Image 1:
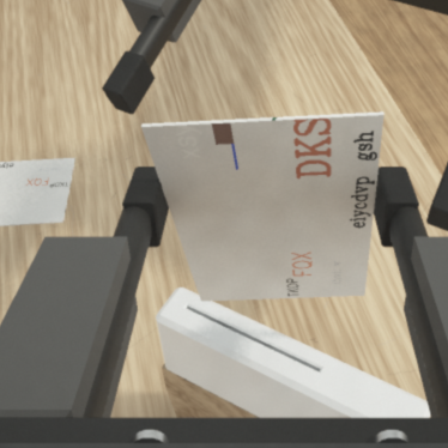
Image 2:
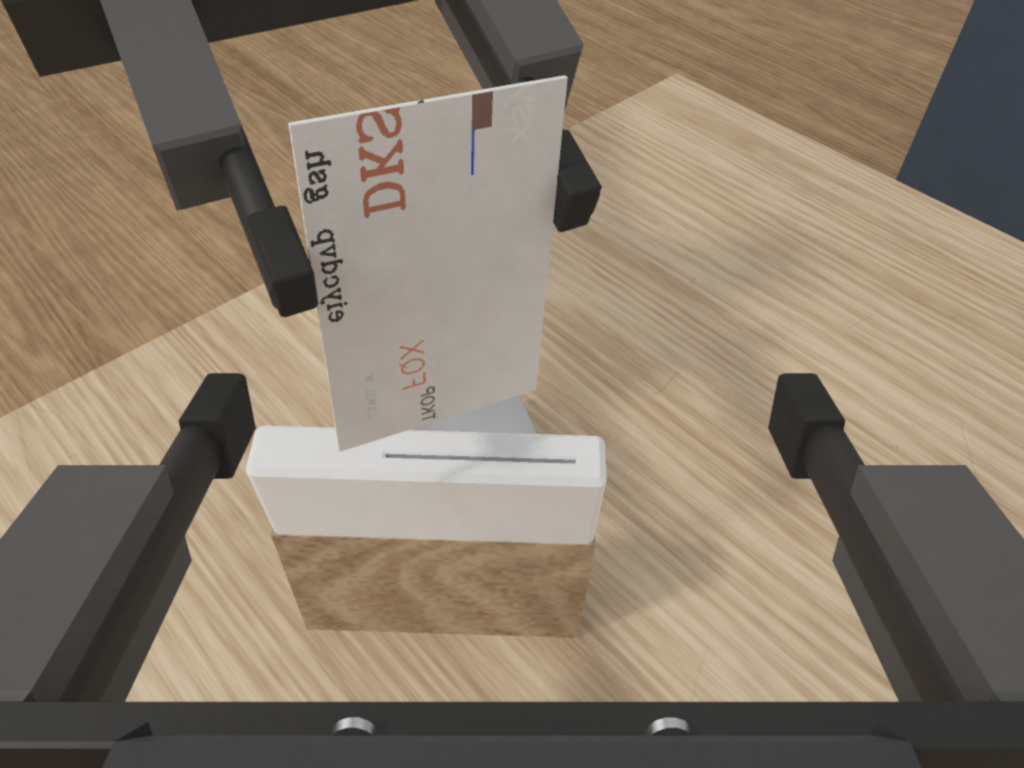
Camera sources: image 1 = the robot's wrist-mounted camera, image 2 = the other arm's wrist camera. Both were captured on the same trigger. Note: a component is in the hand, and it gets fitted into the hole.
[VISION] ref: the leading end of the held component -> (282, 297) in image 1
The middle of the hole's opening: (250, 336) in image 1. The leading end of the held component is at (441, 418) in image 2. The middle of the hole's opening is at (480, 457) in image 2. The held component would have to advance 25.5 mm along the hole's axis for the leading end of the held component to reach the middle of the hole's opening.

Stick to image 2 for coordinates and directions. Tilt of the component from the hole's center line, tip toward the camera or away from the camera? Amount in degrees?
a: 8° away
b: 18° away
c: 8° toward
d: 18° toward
c

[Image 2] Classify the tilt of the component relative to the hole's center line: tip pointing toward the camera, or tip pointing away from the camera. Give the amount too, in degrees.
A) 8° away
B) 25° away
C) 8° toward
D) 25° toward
C

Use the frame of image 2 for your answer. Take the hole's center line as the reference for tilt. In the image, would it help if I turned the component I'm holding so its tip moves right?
Yes

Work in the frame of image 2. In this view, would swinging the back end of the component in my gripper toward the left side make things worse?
No

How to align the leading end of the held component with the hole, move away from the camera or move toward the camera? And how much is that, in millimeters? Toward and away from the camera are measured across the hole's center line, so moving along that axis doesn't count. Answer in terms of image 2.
away, 3.5 mm

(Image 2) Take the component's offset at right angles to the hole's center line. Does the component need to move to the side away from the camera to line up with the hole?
Yes

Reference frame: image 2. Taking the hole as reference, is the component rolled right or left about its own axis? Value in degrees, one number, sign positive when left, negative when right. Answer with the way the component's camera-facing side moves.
-27

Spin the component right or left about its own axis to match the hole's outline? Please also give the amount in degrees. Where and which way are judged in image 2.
left, 27°
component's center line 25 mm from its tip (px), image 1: (277, 258)
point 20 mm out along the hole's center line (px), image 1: (250, 305)
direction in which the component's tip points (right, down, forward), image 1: [0.07, 0.61, 0.79]
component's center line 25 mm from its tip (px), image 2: (440, 346)
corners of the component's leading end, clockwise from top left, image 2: (344, 448), (529, 389), (531, 391), (345, 450)
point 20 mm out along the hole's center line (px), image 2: (479, 417)
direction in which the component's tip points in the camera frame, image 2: [-0.05, 0.71, 0.71]
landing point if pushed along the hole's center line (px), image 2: (446, 470)
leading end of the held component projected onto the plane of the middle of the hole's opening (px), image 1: (279, 337)
